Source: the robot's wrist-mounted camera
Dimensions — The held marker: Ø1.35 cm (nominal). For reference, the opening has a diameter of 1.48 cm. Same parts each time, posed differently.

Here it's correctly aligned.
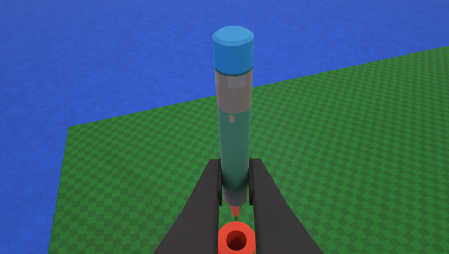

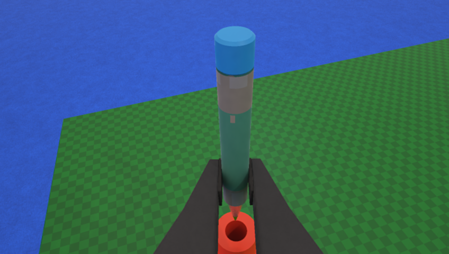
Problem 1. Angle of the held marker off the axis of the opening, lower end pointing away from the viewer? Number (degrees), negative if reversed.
0
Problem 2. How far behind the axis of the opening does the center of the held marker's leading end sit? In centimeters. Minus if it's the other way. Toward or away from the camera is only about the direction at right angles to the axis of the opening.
0.1
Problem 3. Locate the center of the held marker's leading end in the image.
(235, 219)
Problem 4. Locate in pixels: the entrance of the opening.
(236, 230)
